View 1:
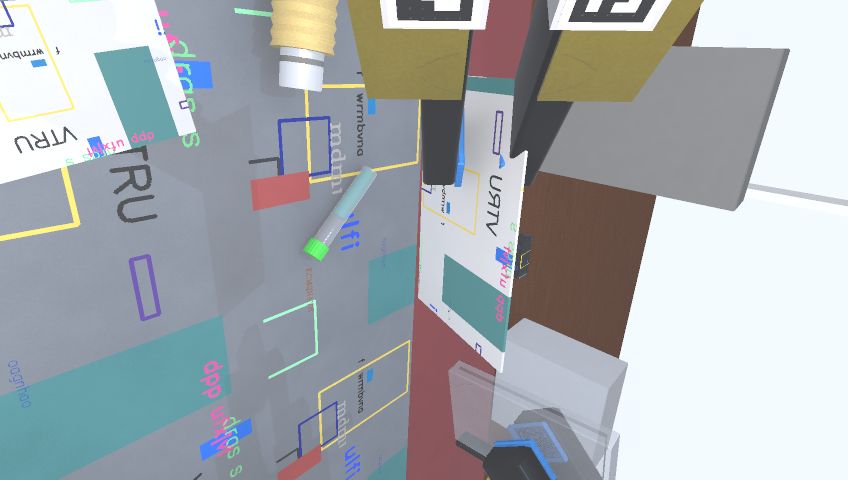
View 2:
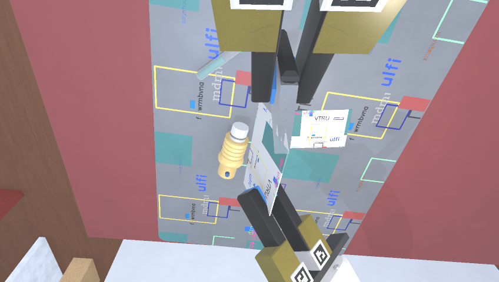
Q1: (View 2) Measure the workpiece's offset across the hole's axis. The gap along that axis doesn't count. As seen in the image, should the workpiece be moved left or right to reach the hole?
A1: Right
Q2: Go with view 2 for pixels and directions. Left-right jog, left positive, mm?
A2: -2.5 mm
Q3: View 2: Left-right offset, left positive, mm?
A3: 2.5 mm
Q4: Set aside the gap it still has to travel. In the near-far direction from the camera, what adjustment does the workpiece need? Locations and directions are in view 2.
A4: Move it nearer the camera.
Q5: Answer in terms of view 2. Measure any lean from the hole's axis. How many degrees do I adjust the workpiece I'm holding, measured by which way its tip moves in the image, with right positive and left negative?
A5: -8°
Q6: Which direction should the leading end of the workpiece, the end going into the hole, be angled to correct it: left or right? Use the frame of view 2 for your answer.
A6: left
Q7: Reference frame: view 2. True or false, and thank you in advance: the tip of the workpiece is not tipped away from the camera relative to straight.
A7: False
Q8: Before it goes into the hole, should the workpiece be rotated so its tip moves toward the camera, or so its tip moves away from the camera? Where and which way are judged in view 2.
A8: It should be rotated so its tip moves toward the camera.
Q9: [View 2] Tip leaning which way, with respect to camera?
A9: Away from the camera.
